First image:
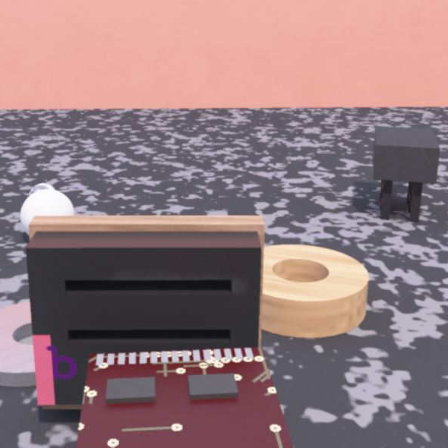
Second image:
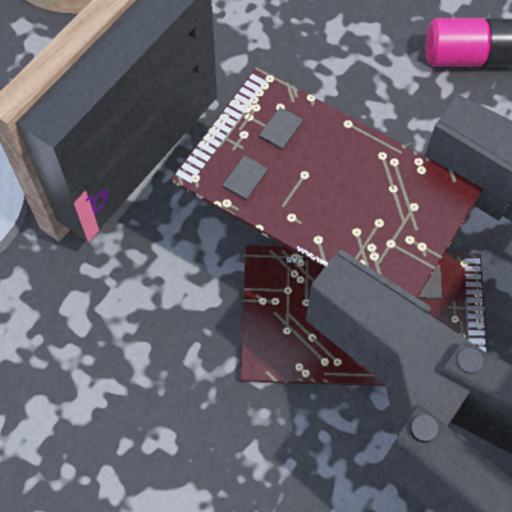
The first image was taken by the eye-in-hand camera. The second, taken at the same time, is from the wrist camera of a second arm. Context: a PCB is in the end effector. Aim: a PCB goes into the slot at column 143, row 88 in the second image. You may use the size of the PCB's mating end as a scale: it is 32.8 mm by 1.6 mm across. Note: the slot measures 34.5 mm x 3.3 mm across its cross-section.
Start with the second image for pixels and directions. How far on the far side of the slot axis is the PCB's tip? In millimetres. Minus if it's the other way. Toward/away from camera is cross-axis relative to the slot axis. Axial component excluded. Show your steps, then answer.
The second image: leading end at [214, 122], slot at [143, 88]
The first image: leading end at [176, 353], slot at [148, 287]
Let g be the gap along the axis, d the offset away from the second image's camera, and s the offset downward in the second image
s ≈ -1.8 mm
In the second image it looks 15.8 mm out along the axis: 0.9 g + 0.44 d = 15.8
In the first image it looks 7.2 mm across the axis (right is positive): 0.6 d - 0.8 s = 7.2
Solving: g = 12.9 mm, d = 9.6 mm
=> 9.6
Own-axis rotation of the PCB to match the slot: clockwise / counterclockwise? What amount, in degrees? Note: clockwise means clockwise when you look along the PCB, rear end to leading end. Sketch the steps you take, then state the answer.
Across its leading end, its midline runs from [170, 180] to [256, 68]
Matched to the slot, that would run from [170, 180] to [256, 68]
So it's rolled about 0°
=> 0°
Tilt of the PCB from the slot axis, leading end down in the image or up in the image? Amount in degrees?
Down, 3°
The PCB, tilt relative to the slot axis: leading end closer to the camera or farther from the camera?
Closer
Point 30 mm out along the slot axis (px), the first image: [136, 369]
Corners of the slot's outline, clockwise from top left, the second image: [194, 27], [195, 38], [89, 152], [86, 142]
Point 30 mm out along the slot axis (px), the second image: [264, 165]
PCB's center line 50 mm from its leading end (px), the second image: [424, 238]
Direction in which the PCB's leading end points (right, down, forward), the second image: [-0.86, -0.50, 0.13]
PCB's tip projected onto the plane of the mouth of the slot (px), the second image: [165, 91]
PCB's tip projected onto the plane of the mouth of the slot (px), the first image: [178, 320]
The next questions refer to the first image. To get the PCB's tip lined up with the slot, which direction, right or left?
Left
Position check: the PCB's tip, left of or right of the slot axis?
Right
